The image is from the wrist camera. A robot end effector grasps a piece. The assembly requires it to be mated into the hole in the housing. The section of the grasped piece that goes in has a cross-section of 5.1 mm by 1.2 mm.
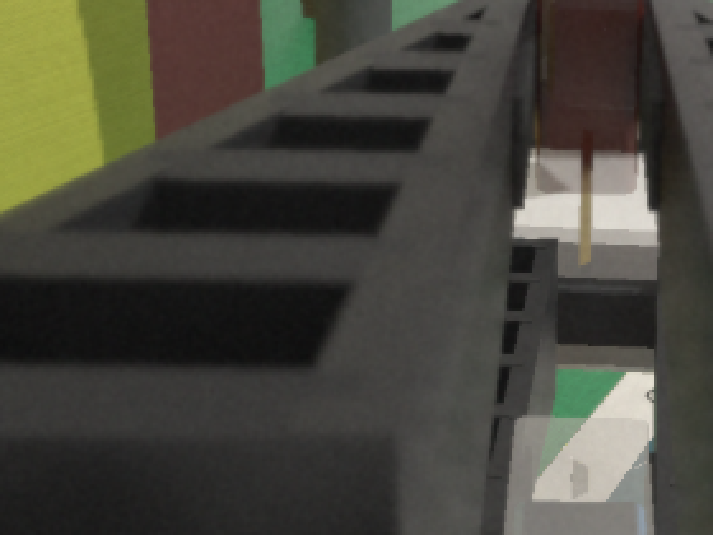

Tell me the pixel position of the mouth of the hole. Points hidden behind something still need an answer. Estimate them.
(580, 478)
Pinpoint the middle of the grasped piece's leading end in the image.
(584, 254)
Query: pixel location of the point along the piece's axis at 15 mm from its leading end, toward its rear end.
(587, 117)
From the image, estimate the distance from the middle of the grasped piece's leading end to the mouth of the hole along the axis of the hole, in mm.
27.0
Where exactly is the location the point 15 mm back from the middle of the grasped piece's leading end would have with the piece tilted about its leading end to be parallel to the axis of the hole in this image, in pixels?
(587, 117)
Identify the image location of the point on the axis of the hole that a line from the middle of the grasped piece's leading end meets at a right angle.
(584, 254)
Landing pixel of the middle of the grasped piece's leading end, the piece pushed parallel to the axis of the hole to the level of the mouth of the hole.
(580, 478)
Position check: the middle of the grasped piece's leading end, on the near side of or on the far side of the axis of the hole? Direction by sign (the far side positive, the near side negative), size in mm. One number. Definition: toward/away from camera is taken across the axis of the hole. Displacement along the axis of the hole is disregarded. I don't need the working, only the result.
0.0
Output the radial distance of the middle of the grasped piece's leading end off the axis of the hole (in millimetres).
0.0
